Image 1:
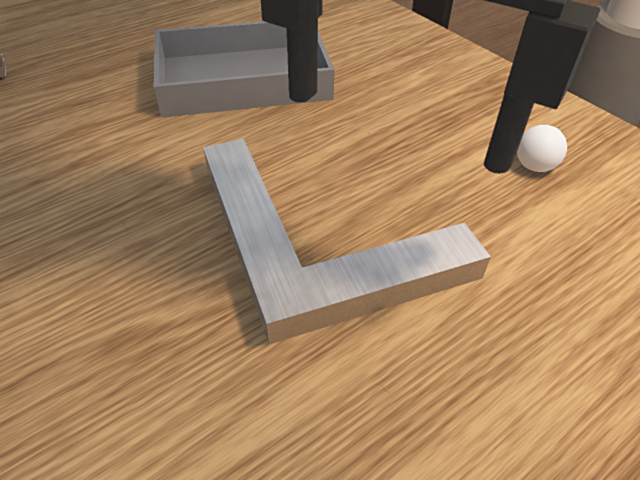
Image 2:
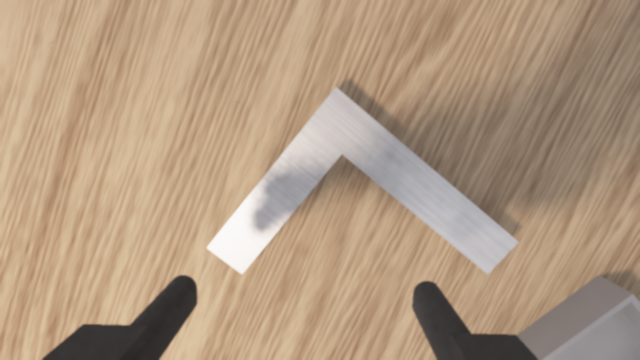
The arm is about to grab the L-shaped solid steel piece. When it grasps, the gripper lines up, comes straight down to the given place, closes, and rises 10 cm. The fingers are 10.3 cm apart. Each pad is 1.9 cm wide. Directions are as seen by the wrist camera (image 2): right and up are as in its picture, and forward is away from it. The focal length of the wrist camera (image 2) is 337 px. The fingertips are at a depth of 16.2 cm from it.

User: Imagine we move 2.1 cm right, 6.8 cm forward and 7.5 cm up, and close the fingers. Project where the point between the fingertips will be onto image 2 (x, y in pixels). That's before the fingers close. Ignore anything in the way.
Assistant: (339, 151)

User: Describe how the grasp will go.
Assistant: A finger hits the L-shaped solid steel piece on the way in.

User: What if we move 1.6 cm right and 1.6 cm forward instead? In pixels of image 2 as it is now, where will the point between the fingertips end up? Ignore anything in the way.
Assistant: (335, 285)

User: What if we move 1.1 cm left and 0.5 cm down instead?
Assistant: (282, 306)
